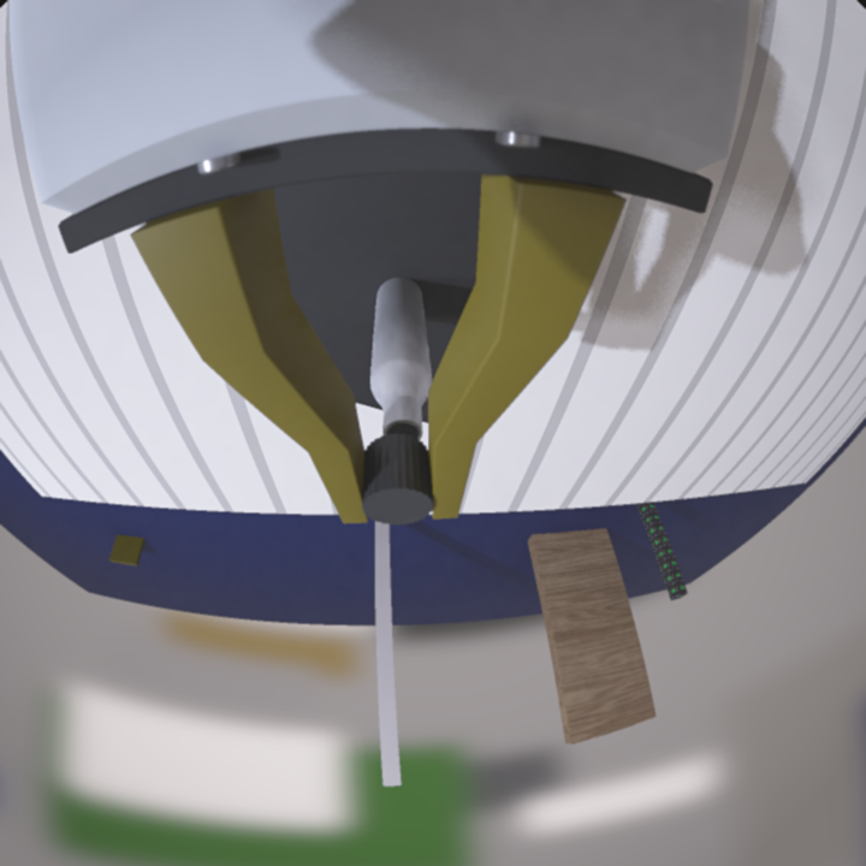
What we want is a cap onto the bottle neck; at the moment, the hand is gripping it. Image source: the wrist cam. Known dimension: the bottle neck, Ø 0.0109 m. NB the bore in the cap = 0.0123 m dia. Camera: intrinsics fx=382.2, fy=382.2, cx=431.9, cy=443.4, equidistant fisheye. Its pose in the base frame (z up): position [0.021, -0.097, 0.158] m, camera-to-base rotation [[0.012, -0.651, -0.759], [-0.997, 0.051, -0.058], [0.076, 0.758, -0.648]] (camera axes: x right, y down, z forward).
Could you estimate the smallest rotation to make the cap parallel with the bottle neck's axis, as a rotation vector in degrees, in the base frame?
[0, 0, 0]
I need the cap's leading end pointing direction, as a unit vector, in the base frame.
[0.00, 0.00, -1.00]
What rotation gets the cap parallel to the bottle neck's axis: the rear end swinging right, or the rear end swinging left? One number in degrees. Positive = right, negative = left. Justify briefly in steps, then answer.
Leading end at (396, 455)
10 mm back along its center line: (397, 487)
If it were straight, that would be at (397, 487)
The difference has a component of 0.0 px left
At about 4.15 px/mm, that's 0.0 / 4.15 = 0.0 mm
Its rear end leans asin(0.0 / 10) = 0° that way
Answer: 0
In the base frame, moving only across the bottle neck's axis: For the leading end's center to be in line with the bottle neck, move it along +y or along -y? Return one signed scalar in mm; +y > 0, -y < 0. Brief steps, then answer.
Move right ≈ 1.9 mm, along [-0.04, -1.00, 0.00]
Move to the far side ≈ 0.1 mm, along [-1.00, 0.04, 0.00]
y: 1.9 × -1.0 + 0.1 × 0.04 = -1.9 mm
Answer: -1.9
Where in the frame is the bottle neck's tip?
(402, 434)
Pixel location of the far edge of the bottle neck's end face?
(403, 447)
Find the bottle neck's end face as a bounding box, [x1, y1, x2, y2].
[382, 420, 423, 447]
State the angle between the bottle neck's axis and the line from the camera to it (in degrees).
48°
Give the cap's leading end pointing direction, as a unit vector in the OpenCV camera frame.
[-0.08, -0.76, 0.65]
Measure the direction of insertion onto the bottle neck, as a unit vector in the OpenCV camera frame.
[-0.08, -0.76, 0.65]
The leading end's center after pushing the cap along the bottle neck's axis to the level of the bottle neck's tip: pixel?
(396, 434)
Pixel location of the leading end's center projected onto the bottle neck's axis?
(403, 455)
